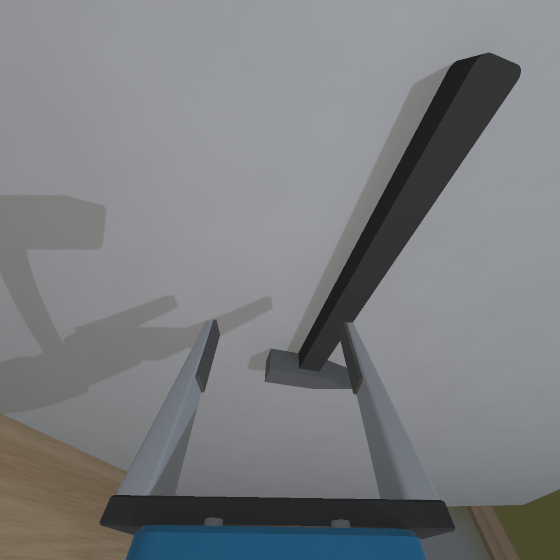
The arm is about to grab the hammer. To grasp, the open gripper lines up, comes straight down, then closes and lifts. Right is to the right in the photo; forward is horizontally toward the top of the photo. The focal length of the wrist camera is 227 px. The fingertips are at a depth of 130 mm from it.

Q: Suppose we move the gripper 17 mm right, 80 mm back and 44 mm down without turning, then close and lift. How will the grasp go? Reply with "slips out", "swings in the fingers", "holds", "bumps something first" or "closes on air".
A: holds

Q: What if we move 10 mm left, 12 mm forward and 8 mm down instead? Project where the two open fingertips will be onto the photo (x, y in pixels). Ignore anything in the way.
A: [200, 302] and [324, 303]

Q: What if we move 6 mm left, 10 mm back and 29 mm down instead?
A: [221, 304] and [321, 305]
